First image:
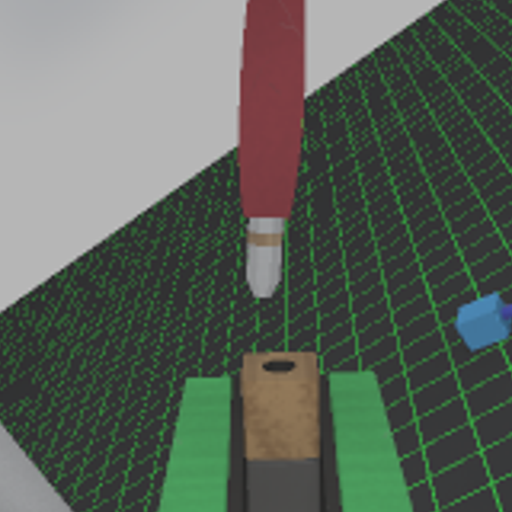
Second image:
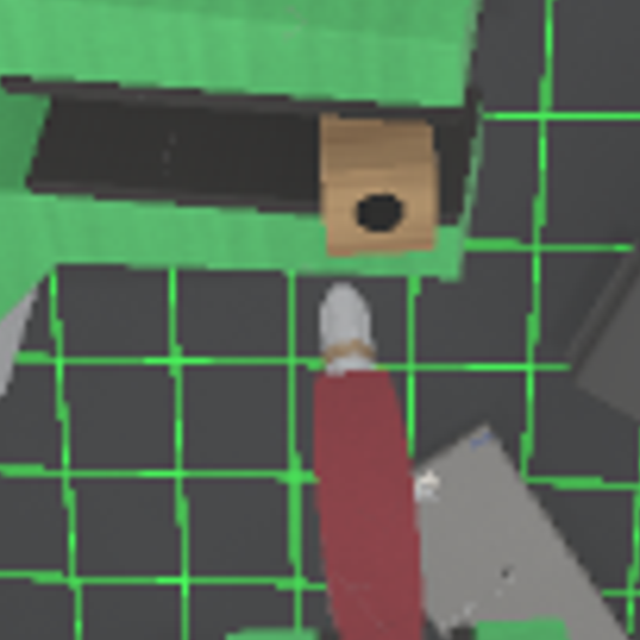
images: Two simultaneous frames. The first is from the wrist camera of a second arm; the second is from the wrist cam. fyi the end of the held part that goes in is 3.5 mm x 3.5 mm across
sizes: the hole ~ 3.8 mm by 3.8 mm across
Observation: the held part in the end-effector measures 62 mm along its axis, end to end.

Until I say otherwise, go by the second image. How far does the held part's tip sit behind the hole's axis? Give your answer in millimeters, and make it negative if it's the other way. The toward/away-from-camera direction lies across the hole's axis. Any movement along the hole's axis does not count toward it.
-1.6
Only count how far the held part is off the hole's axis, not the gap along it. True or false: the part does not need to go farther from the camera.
False
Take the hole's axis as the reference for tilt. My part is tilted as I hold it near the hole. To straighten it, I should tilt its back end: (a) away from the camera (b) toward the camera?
b
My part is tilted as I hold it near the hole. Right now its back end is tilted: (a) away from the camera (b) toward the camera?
a
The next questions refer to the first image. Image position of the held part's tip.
(262, 296)
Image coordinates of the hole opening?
(279, 366)
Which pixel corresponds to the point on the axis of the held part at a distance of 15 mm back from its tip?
(269, 148)
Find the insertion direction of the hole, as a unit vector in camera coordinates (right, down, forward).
[0.04, 0.89, 0.45]
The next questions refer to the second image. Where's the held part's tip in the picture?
(341, 292)
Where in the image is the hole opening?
(380, 212)
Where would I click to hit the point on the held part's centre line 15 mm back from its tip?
(361, 466)
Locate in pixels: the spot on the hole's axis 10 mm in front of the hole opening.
(386, 312)
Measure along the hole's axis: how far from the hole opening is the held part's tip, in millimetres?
9.3 mm
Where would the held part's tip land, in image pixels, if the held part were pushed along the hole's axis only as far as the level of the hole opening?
(336, 199)
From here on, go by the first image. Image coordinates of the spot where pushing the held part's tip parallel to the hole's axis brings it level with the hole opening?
(265, 377)
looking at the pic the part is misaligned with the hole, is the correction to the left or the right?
to the right
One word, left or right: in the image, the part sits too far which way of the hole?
left
